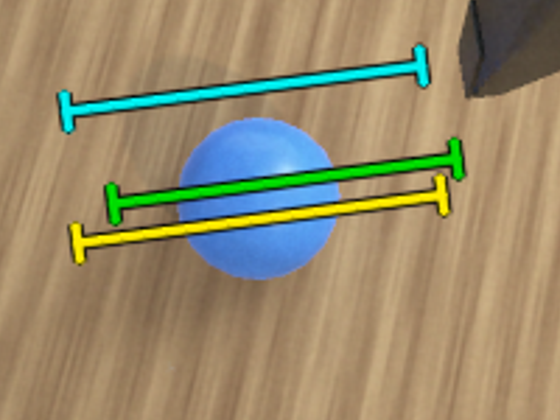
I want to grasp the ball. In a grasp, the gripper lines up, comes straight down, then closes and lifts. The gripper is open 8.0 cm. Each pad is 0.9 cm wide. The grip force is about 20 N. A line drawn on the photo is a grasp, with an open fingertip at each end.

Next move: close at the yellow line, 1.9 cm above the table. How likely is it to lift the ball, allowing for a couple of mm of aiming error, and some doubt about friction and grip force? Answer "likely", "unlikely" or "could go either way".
likely
